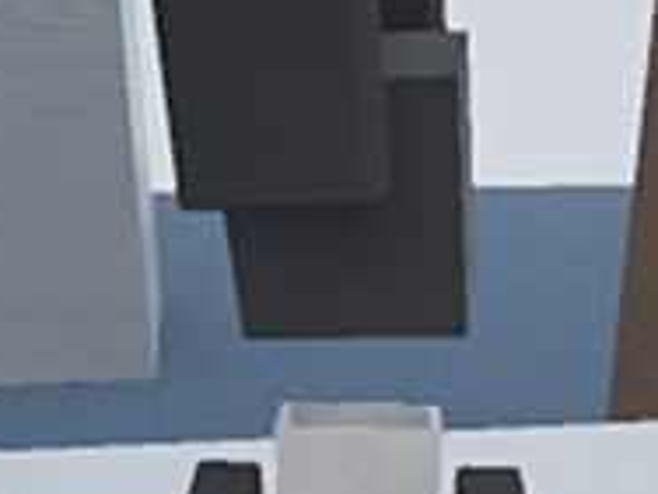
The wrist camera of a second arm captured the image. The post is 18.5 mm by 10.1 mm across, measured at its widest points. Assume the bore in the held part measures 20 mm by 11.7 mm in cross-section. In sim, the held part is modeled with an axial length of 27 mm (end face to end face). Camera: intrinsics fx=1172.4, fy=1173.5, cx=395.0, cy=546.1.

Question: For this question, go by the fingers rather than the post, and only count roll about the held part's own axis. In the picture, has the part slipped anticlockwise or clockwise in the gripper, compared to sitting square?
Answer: anticlockwise

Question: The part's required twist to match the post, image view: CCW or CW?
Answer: CCW

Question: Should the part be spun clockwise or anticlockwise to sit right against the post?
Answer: anticlockwise

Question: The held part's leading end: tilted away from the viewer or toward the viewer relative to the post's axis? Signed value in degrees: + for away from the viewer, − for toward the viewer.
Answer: 14.7

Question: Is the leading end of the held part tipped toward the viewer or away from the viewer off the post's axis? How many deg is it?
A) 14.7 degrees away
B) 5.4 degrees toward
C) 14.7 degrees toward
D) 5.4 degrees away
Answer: A

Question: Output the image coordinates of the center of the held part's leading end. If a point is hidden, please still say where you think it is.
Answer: (364, 306)

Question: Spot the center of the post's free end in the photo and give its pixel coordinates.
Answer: (359, 416)

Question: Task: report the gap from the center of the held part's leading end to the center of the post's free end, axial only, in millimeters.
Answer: 11.9 mm
